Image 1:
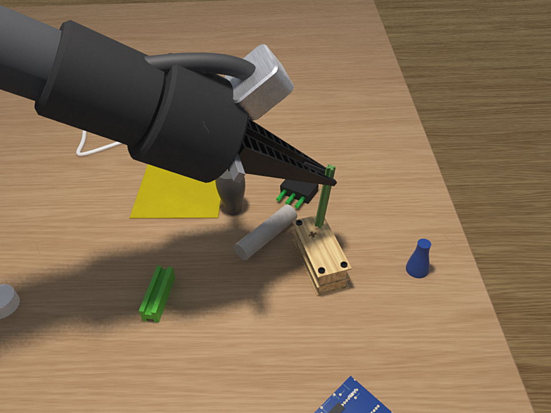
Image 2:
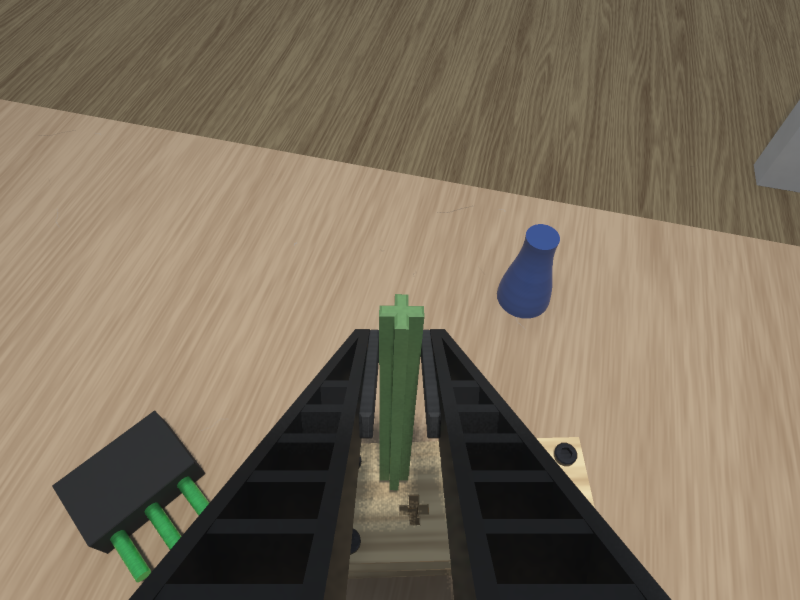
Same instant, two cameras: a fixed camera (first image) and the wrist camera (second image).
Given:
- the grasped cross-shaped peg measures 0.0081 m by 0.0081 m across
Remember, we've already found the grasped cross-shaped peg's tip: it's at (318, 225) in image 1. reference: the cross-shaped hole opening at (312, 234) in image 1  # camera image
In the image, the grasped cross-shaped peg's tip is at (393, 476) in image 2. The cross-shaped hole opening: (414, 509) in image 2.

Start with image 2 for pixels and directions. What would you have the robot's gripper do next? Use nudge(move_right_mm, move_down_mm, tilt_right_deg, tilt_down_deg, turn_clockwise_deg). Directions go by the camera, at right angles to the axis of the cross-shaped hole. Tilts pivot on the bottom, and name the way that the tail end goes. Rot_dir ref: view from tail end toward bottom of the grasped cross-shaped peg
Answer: nudge(5.7, 8.0, -2, 6, -2)
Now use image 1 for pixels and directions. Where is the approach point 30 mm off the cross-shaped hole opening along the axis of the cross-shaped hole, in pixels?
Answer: (313, 212)
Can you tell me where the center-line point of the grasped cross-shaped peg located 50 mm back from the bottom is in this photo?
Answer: (326, 188)
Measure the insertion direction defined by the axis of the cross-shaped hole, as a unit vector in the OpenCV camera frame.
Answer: [0.03, 0.72, 0.69]
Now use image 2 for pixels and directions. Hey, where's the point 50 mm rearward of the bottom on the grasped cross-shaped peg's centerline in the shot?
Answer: (398, 384)
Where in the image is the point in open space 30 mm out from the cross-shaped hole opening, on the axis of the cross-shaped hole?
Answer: (416, 479)
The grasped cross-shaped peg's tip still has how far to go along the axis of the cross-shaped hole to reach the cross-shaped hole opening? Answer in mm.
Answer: 4 mm
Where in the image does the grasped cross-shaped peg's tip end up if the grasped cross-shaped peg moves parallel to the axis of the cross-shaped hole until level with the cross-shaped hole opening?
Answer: (394, 480)
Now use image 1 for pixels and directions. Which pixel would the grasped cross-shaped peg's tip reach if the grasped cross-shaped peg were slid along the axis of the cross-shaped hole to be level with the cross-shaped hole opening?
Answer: (318, 228)
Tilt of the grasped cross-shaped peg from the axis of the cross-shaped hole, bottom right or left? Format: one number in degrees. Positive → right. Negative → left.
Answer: -6
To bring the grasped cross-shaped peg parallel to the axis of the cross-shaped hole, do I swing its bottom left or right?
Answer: right
